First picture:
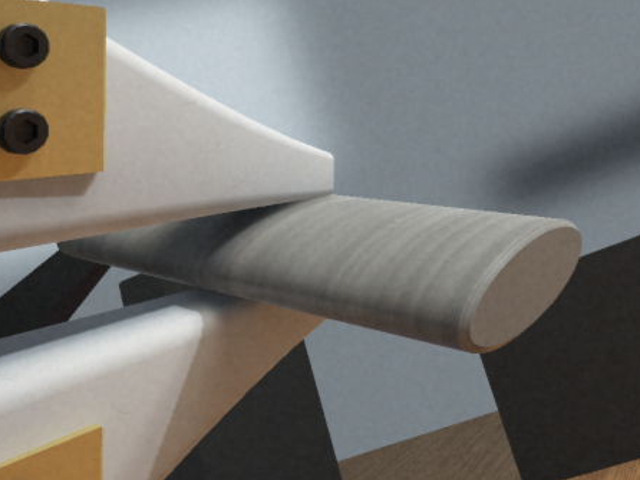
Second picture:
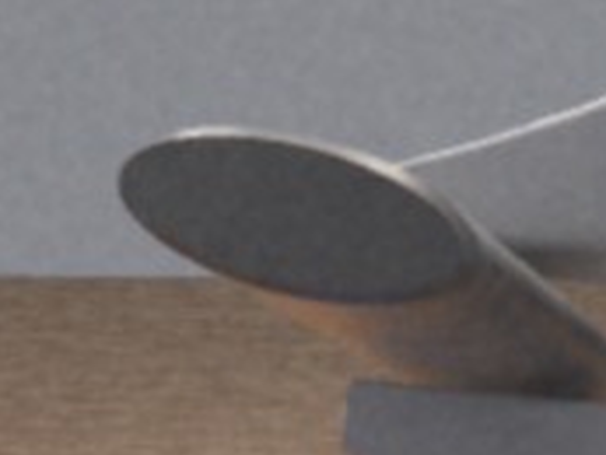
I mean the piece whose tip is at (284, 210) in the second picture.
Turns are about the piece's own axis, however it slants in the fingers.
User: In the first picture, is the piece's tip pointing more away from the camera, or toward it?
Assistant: away
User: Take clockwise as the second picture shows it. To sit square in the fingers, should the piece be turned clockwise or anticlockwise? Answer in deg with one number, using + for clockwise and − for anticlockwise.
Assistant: -10
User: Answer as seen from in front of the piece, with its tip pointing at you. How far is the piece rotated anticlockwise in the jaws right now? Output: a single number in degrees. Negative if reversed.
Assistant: -10
